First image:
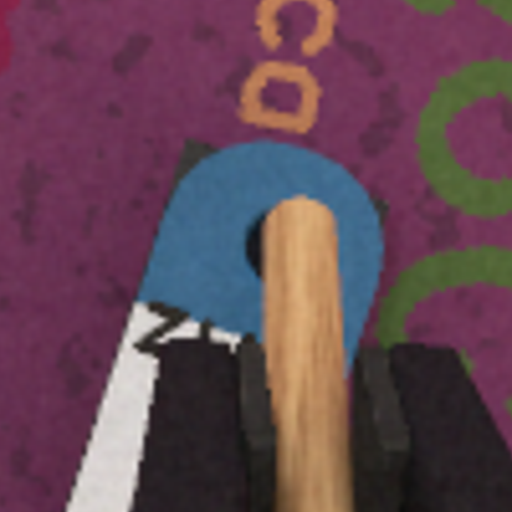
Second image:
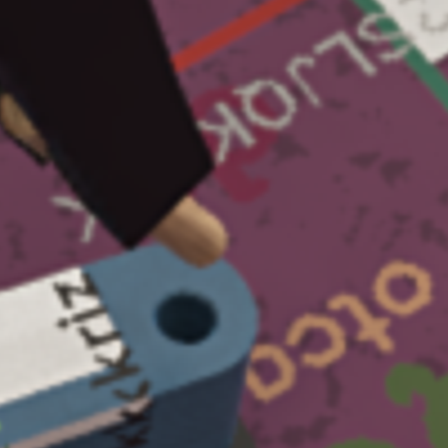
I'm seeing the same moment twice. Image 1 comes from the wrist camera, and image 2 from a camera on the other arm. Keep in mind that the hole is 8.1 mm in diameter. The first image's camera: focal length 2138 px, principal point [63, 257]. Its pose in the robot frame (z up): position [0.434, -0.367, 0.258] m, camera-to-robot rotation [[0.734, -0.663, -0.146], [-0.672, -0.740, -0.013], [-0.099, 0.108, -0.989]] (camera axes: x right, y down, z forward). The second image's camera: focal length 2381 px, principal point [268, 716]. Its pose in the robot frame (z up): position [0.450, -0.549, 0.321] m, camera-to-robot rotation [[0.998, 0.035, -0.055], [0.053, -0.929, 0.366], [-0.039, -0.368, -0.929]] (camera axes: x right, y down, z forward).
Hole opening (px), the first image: [287, 247]
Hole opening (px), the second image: [186, 317]
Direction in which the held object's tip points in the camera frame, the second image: [0.30, 0.07, 0.95]
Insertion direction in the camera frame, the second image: [-0.13, 0.45, 0.89]
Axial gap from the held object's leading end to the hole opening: 0.0152 m
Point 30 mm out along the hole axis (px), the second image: [211, 170]
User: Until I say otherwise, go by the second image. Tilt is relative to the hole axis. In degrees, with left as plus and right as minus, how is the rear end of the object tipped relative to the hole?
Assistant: +22°
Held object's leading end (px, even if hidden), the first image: [299, 225]
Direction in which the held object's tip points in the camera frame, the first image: [0.08, -0.49, 0.87]
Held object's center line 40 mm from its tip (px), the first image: [309, 476]
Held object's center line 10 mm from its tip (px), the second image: [177, 223]
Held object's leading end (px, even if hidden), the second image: [204, 244]
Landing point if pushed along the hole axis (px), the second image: [191, 314]
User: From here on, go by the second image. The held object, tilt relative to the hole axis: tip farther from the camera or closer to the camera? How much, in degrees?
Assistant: Farther, 26°
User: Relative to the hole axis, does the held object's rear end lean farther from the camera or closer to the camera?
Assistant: Closer
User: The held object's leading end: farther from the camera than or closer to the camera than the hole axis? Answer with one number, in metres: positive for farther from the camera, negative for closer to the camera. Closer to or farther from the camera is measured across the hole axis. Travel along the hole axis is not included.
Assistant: 0.0005
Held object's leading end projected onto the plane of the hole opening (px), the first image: [288, 239]
